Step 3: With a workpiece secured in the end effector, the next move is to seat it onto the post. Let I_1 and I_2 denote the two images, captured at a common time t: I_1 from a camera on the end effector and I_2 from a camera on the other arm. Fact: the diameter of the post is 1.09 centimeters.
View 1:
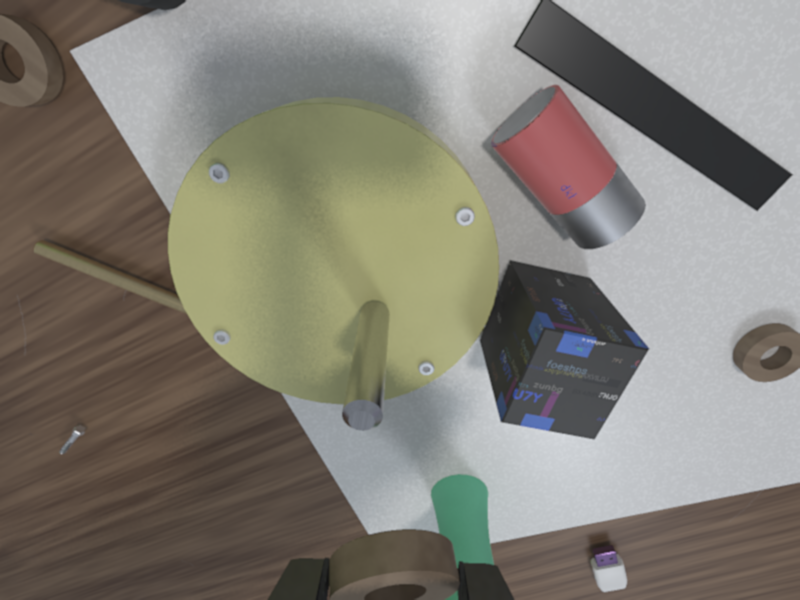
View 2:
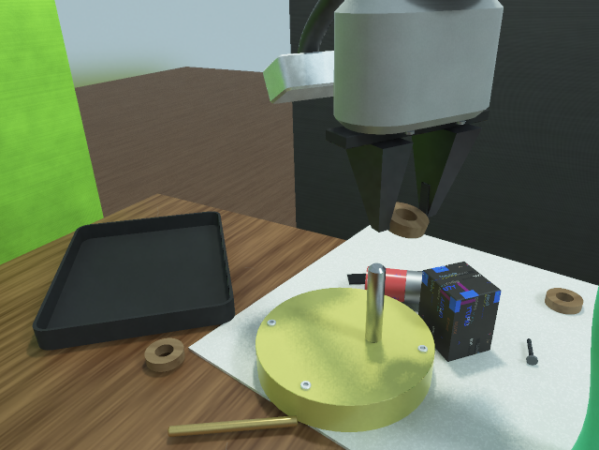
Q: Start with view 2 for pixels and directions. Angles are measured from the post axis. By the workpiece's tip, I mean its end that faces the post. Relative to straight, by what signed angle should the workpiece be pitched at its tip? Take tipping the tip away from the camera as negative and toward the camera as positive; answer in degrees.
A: +5°
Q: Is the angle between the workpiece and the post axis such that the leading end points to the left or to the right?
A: Left
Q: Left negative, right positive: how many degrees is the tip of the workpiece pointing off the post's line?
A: -14°
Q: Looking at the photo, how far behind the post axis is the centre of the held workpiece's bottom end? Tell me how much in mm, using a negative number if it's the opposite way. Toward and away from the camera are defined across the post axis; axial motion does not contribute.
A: -1
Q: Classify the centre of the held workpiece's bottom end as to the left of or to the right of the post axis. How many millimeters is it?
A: Right, 13 mm
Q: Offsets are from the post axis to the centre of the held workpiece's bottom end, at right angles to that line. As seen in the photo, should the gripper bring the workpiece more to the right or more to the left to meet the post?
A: It should bring it more to the left.
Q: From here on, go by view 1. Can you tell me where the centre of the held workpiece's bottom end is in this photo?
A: [391, 554]
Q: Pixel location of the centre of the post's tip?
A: [361, 421]
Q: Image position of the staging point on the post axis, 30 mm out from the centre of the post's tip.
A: [348, 528]
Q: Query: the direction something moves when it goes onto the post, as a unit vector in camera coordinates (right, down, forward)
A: [0.02, -0.47, 0.88]
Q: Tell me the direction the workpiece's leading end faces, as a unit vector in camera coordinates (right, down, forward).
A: [-0.11, -0.65, 0.75]
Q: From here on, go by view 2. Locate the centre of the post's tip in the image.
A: [377, 265]
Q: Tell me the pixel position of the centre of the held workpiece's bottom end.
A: [402, 225]
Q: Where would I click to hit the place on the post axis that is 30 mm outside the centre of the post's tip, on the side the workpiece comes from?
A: [379, 221]
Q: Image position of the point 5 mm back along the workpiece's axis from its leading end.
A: [405, 218]
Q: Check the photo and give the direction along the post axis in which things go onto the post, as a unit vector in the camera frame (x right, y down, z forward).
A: [0.02, 0.90, 0.44]
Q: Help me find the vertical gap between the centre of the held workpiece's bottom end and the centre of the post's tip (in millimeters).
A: 29 mm
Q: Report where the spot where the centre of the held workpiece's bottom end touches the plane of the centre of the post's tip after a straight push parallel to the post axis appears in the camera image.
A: [399, 268]
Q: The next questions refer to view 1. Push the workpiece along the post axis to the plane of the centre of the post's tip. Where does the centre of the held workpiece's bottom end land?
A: [395, 448]
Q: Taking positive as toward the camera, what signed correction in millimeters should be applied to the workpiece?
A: +9 mm
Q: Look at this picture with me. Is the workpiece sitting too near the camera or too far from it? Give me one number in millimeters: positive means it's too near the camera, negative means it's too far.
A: -9 mm
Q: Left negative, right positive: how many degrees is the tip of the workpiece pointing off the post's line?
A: -8°
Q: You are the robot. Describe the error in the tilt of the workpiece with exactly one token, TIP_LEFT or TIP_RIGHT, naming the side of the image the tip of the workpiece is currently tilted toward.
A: TIP_LEFT
